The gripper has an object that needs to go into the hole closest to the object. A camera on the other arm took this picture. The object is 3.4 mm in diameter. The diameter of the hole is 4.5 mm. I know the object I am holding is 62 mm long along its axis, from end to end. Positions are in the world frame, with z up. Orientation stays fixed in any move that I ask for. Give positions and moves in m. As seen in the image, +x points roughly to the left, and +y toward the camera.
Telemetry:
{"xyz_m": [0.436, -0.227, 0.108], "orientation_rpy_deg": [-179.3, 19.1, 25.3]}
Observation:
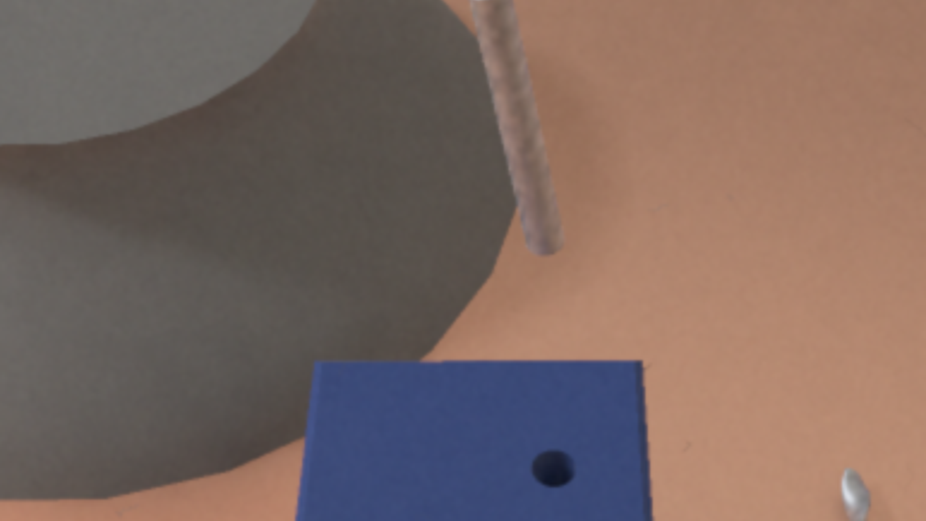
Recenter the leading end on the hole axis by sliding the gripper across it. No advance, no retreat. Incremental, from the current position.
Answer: [0.000, 0.001, 0.000]
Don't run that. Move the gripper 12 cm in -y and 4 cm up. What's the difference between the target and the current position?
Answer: [0.000, -0.120, 0.040]
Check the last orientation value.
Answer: [-179.3, 19.1, 25.3]
